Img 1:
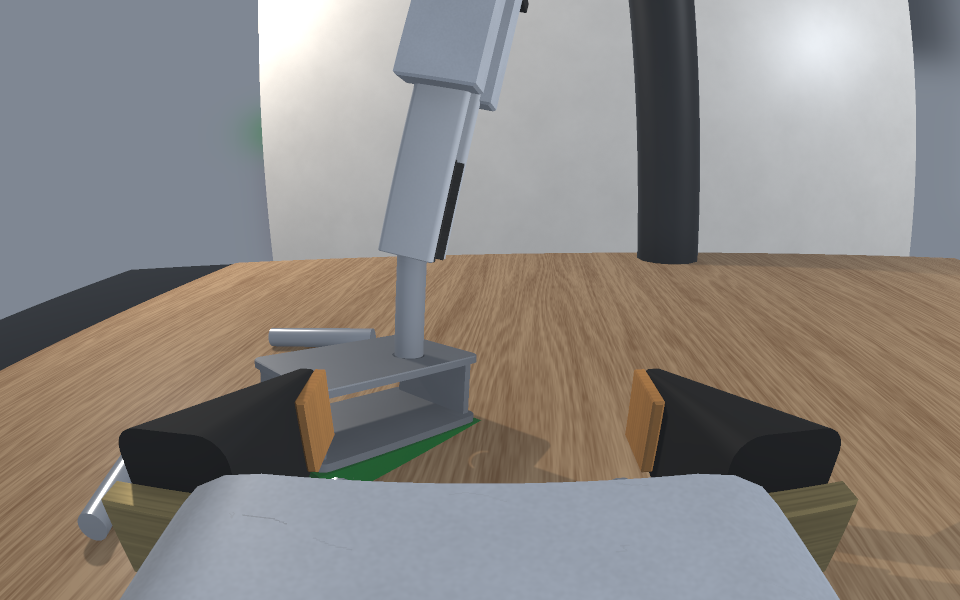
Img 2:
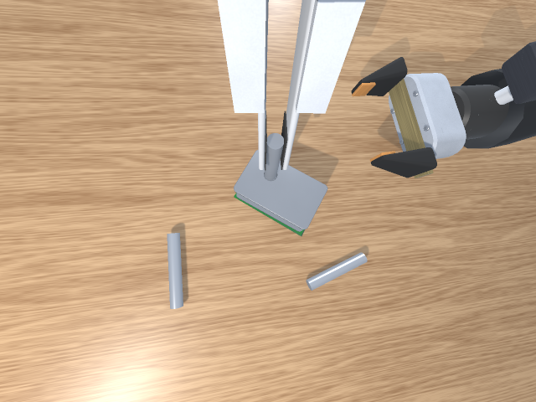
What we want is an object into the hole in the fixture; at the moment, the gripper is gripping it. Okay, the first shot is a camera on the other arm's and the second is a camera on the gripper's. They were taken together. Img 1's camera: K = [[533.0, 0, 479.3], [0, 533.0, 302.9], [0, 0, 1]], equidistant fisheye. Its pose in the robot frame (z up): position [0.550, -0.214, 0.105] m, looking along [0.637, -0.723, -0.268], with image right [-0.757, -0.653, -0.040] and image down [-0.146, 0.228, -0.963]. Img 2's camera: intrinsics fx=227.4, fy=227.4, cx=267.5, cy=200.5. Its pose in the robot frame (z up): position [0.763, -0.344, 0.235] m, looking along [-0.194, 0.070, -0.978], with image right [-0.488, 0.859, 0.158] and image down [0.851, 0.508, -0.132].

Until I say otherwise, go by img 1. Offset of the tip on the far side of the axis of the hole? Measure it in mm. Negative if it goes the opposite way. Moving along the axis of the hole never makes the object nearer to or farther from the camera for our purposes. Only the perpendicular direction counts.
0.0
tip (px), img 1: [408, 354]
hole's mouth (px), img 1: [408, 354]
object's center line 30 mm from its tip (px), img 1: [411, 278]
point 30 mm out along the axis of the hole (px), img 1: [410, 278]
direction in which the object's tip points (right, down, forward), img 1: [-0.06, 0.99, 0.16]
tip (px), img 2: [270, 174]
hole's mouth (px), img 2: [270, 174]
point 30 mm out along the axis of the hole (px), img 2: [272, 162]
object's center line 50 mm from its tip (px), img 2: [273, 152]
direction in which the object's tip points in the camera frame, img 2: [-0.03, 0.20, 0.98]
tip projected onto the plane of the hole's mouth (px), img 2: [270, 174]
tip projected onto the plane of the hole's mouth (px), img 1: [408, 354]
